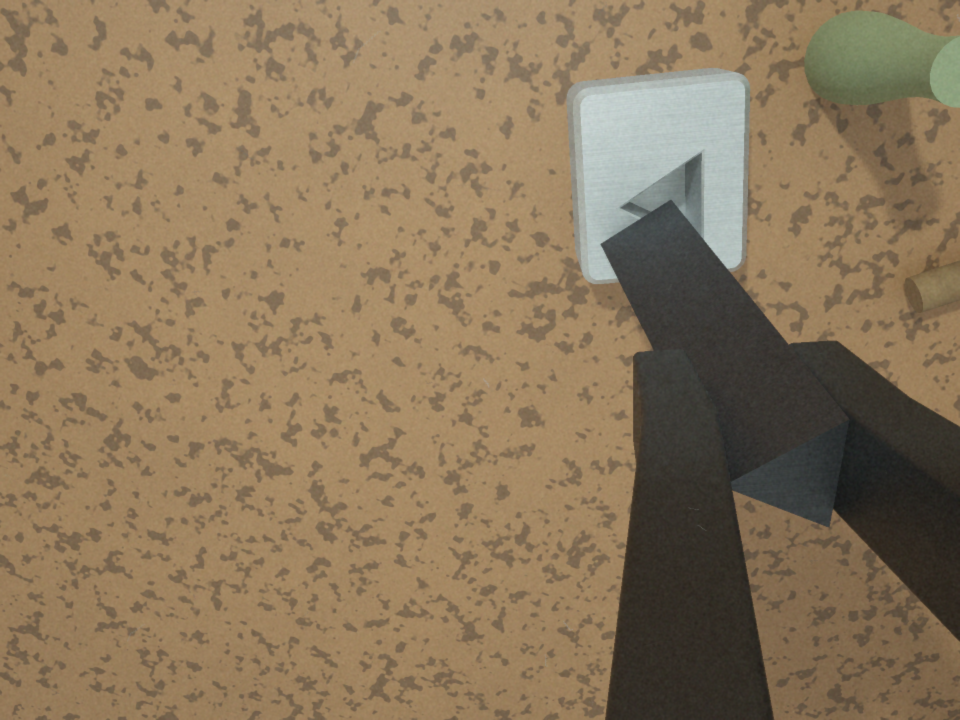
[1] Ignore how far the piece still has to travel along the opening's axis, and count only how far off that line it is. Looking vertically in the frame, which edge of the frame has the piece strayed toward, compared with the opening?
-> The bottom edge

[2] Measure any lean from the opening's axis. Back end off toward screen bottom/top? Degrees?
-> Toward screen bottom, 7°

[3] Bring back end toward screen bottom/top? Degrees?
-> Toward screen top, 7°

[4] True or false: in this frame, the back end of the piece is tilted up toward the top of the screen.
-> False

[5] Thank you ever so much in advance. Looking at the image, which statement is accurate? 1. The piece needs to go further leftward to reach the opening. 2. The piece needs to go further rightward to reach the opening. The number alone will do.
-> 2

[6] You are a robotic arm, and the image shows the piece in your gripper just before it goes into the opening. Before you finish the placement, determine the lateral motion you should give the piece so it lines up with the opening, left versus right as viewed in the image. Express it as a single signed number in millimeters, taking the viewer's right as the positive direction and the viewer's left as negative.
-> +7.0 mm

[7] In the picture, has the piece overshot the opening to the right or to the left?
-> It has overshot to the left.

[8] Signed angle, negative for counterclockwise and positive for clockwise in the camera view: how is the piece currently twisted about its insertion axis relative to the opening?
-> 2°

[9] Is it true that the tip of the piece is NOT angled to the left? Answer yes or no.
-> no
